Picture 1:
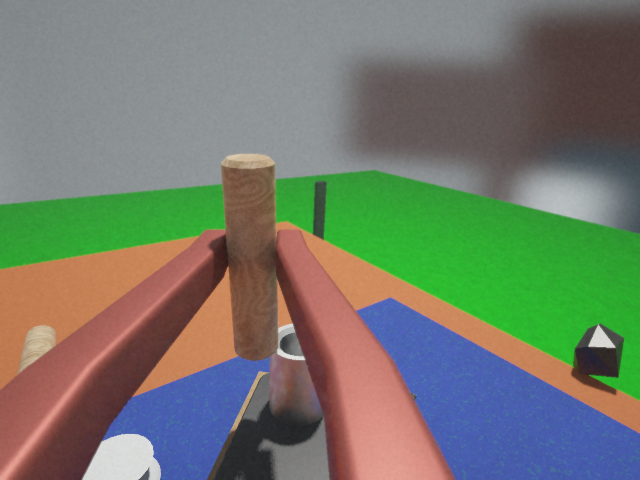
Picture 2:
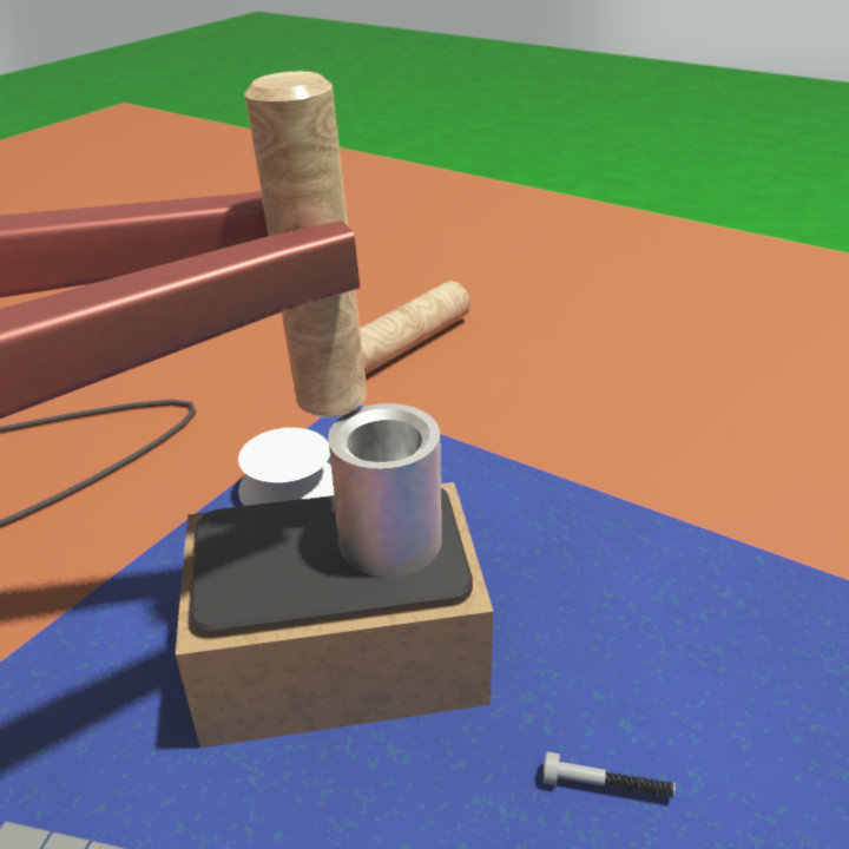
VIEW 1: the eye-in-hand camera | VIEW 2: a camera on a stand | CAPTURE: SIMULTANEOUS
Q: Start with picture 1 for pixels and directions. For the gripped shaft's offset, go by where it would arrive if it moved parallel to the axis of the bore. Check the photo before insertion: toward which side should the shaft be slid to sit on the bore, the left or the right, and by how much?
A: The right, 19 mm
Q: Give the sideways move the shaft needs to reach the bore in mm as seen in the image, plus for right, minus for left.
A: +19 mm
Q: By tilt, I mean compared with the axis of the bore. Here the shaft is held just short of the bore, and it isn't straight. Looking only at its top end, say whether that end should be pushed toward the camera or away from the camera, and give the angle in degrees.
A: Away from the camera, 2°
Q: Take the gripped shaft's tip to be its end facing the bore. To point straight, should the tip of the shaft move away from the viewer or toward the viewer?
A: toward
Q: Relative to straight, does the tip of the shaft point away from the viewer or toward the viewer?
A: away
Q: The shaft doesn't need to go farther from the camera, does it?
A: Yes, it does.
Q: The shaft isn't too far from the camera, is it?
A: No, it isn't.
